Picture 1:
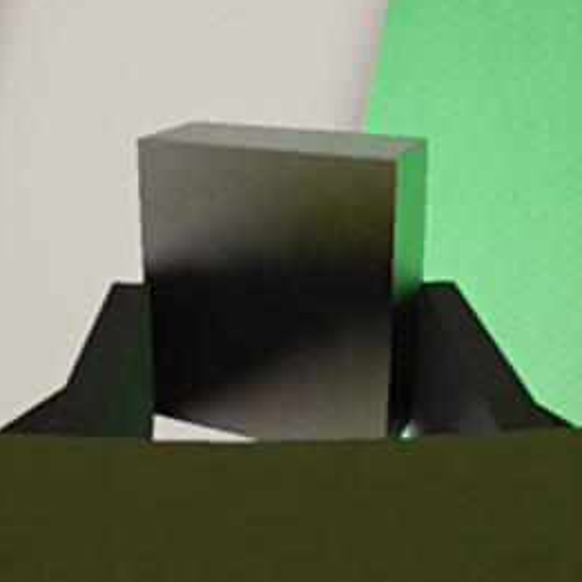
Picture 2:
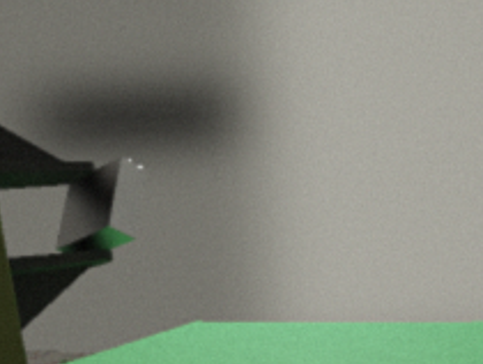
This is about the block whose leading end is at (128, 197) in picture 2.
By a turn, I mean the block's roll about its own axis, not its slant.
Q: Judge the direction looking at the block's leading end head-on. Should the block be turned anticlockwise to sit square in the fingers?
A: yes

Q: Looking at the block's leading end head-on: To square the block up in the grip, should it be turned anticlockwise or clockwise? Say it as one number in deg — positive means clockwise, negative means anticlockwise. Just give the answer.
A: -26.1

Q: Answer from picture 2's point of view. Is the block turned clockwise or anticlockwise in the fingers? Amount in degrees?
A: clockwise, 26.1°

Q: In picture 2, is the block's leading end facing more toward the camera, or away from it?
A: toward
